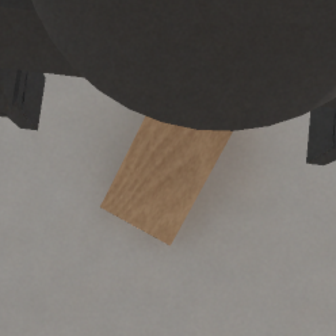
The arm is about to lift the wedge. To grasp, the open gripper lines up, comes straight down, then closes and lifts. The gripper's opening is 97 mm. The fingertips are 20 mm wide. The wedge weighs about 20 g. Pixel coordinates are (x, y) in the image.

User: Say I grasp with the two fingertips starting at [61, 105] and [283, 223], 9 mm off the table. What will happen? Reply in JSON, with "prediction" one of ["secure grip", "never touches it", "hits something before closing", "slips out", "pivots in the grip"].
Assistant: {"prediction": "secure grip"}
